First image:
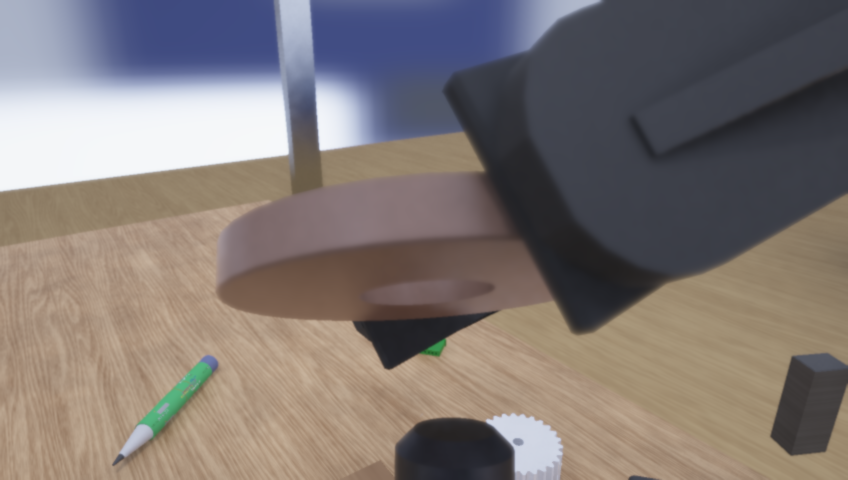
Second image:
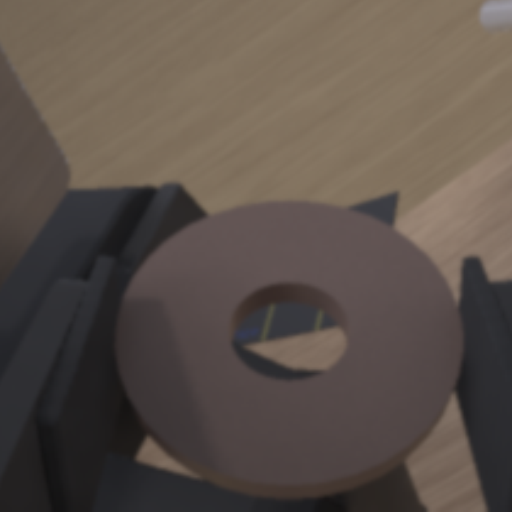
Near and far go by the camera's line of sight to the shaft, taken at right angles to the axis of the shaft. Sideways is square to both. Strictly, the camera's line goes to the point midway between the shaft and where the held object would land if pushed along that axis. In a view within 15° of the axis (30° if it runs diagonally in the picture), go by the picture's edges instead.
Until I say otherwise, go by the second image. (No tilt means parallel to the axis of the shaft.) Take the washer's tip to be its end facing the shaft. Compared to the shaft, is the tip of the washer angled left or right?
Left.

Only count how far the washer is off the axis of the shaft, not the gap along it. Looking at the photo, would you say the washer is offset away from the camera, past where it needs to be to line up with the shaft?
Yes

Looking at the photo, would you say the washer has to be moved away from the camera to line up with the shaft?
No

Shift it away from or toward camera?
Toward

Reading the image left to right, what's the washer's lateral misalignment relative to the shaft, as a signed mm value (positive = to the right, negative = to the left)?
-1.2 mm
